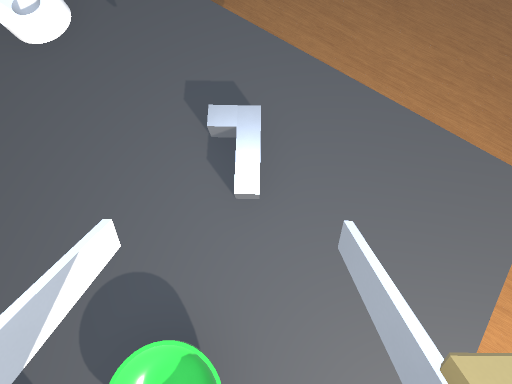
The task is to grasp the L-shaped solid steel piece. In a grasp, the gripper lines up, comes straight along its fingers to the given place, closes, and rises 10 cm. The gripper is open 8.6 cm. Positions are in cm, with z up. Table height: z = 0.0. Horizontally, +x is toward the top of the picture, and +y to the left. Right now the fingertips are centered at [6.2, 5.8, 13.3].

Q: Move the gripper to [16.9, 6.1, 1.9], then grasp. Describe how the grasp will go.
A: It's held firmly, and lifts cleanly.

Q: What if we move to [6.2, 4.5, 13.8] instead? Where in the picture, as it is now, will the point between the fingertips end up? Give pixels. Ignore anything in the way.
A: [263, 231]

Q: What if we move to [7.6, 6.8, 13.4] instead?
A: [204, 198]

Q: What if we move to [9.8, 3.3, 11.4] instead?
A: [284, 163]

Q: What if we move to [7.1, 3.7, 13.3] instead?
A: [282, 211]

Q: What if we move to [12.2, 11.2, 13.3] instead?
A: [111, 97]

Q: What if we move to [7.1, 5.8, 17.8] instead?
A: [204, 181]

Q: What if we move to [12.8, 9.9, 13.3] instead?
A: [140, 84]
